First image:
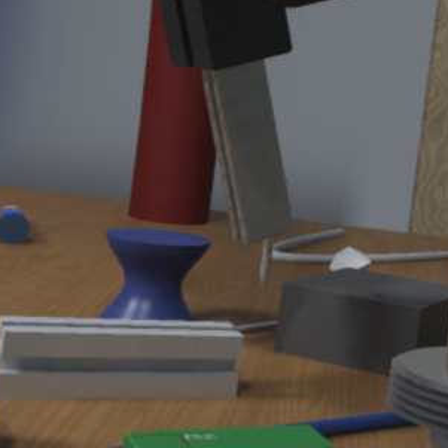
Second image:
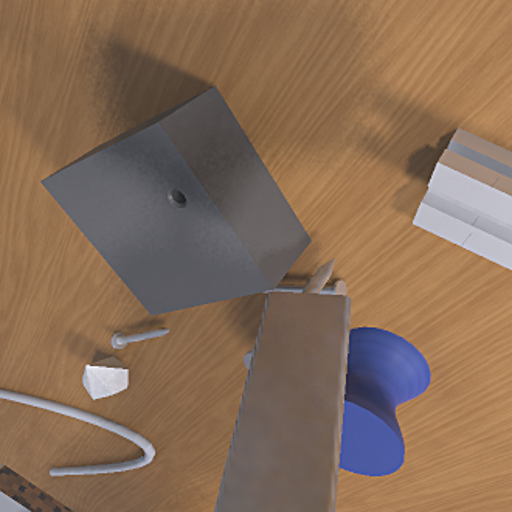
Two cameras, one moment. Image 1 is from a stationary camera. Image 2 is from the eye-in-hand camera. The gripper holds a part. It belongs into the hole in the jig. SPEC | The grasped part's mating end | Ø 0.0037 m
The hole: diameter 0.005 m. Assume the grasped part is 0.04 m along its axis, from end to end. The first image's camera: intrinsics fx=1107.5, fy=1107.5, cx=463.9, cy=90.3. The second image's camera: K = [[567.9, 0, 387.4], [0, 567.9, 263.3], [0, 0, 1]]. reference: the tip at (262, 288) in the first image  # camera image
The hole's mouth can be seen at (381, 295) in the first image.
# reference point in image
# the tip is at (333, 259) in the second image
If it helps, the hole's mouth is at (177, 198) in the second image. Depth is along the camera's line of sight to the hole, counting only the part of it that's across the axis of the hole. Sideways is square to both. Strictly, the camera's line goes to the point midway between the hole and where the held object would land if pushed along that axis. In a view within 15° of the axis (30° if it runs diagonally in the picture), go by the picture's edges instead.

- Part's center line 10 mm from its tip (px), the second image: (318, 281)
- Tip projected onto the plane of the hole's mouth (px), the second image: (337, 254)
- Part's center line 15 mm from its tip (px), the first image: (267, 246)
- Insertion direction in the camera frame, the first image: [-0.13, 0.99, -0.01]
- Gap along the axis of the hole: 2 mm
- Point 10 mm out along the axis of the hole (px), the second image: (154, 216)
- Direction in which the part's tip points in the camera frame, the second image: [0.34, -0.60, 0.73]

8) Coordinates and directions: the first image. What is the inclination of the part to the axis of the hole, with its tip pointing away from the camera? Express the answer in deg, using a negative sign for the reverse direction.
0
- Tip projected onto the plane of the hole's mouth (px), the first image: (261, 294)

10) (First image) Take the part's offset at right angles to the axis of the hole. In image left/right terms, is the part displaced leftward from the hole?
Yes

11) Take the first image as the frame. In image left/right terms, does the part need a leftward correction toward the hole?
No

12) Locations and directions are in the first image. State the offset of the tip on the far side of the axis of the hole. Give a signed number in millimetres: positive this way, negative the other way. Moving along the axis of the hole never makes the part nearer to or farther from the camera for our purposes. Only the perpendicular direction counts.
-25

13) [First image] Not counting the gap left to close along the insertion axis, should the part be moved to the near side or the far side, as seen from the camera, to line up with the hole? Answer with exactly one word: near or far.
far
